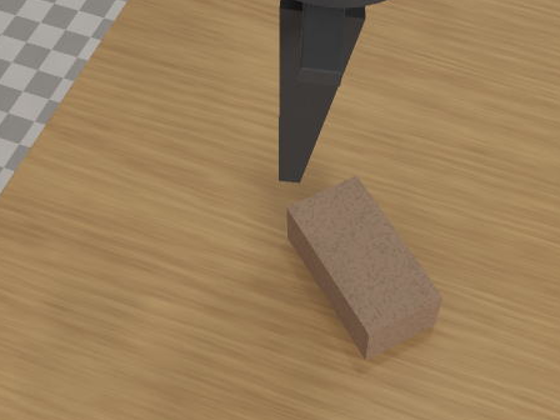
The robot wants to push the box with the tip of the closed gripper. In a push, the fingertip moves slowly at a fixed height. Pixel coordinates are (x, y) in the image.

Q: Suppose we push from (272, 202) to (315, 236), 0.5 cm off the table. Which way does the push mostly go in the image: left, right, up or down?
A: right

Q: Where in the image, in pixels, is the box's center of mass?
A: (360, 265)

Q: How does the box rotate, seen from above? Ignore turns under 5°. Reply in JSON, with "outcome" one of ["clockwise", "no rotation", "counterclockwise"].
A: {"outcome": "no rotation"}
